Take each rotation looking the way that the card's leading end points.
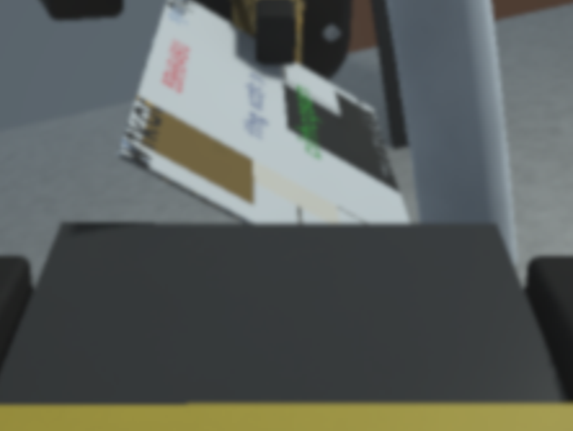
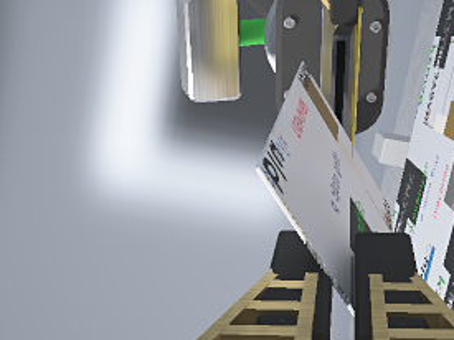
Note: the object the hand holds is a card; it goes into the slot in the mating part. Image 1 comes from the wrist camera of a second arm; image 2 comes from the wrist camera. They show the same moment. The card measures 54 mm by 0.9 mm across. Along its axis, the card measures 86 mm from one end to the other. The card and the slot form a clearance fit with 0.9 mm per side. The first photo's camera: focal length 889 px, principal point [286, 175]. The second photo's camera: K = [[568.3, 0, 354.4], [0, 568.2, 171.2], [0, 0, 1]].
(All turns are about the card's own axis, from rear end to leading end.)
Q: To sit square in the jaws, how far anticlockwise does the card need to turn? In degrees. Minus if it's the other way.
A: -30.9
